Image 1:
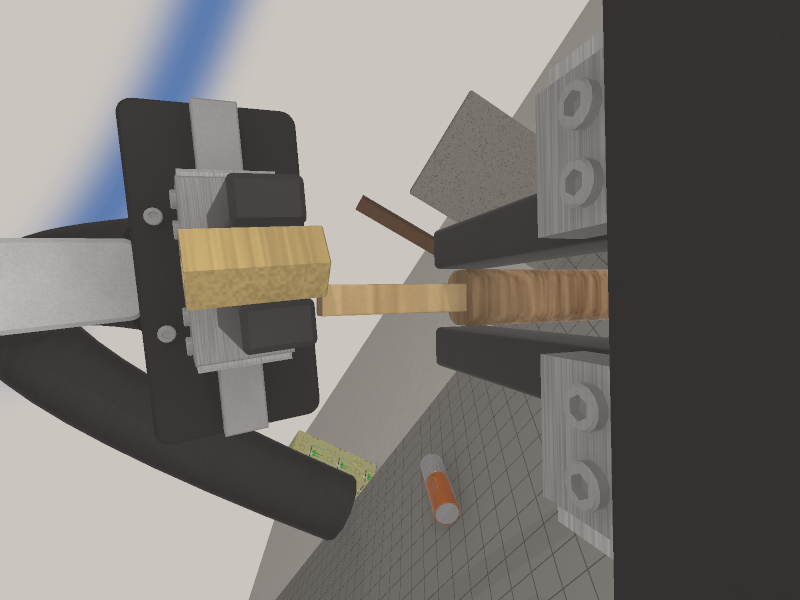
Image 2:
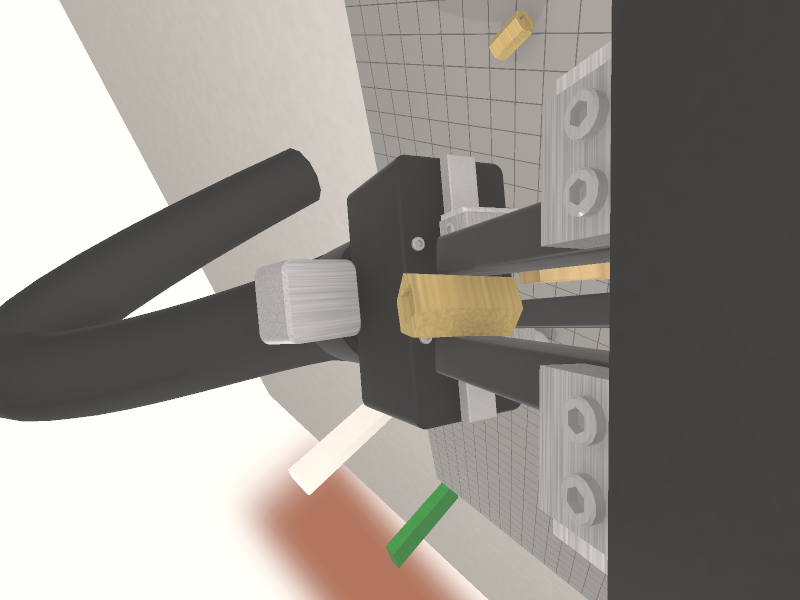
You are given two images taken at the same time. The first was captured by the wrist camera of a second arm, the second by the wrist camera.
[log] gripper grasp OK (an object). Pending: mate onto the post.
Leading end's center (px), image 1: (319, 260)
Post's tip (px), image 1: (319, 300)
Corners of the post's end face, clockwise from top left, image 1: (316, 285), (321, 284), (322, 316), (316, 315)
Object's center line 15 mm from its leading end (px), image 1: (235, 265)
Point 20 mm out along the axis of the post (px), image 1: (213, 302)
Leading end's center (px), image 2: (504, 305)
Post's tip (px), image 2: (528, 268)
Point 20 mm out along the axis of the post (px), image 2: (448, 271)
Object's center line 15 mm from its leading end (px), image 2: (444, 304)
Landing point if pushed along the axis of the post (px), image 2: (509, 305)
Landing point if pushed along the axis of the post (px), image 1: (325, 260)

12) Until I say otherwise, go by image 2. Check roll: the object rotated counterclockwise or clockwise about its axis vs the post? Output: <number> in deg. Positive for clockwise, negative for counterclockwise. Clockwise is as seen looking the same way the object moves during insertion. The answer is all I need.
-23

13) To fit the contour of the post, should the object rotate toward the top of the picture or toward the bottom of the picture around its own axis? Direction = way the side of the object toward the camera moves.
Down

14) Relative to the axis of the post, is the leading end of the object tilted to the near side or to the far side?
Near side

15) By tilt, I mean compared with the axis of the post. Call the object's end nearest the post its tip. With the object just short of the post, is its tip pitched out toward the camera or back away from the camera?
Out toward the camera

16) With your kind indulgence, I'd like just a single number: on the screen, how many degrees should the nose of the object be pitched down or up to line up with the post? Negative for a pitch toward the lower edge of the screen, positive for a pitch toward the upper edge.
+4°

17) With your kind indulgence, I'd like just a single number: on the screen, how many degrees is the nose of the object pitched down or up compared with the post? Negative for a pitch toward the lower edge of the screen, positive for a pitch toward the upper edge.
-4°

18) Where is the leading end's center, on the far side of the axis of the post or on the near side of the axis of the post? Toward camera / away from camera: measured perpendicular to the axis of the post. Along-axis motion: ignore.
Far side

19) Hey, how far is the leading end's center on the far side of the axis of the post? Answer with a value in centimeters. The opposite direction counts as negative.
0.7

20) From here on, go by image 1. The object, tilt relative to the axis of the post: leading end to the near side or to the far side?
Far side

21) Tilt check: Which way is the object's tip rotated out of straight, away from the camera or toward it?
The tip is rotated 6° away from the camera.
